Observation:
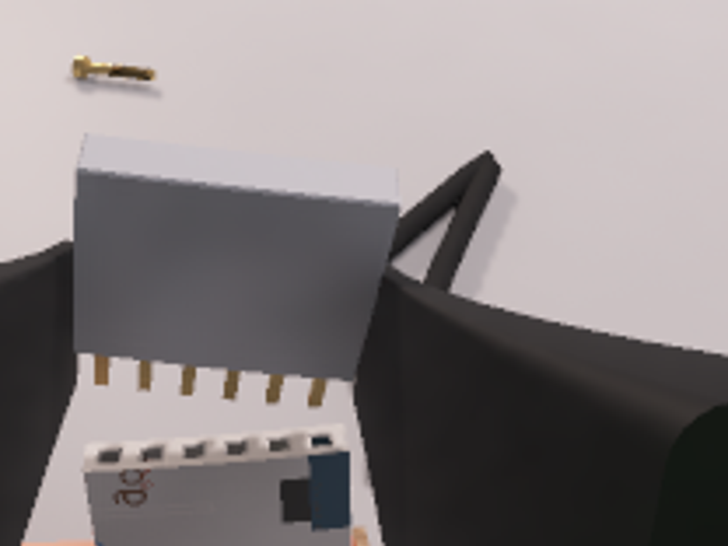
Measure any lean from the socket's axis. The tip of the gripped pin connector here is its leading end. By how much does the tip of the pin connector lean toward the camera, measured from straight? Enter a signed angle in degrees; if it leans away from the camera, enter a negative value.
-20.6°
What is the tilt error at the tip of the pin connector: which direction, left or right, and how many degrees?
Left, 8.4°
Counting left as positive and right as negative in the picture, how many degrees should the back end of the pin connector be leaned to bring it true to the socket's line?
8.4°
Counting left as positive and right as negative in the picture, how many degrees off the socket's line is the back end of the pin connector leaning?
-8.4°
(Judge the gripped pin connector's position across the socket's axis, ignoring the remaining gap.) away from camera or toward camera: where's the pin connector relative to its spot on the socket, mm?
away from camera, 2.8 mm
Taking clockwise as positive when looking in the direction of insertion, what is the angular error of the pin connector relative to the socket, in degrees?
5.1°
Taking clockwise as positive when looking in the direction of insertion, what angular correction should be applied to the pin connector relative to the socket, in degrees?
-5.1°
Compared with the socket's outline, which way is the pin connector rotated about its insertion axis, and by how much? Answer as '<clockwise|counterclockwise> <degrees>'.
clockwise 5.1
